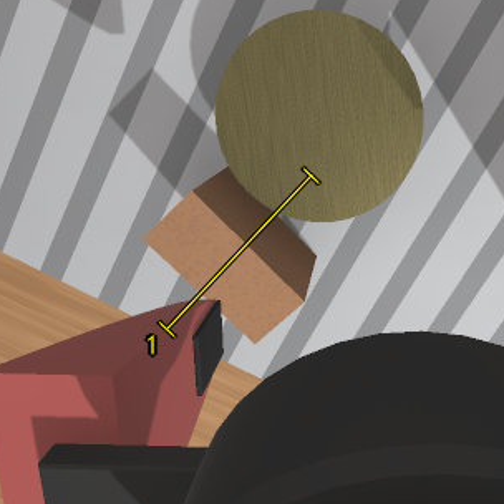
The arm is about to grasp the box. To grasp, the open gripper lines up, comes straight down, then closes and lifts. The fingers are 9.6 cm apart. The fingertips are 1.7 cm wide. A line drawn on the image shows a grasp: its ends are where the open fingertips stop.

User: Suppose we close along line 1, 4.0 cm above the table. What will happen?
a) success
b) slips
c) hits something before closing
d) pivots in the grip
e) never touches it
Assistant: a
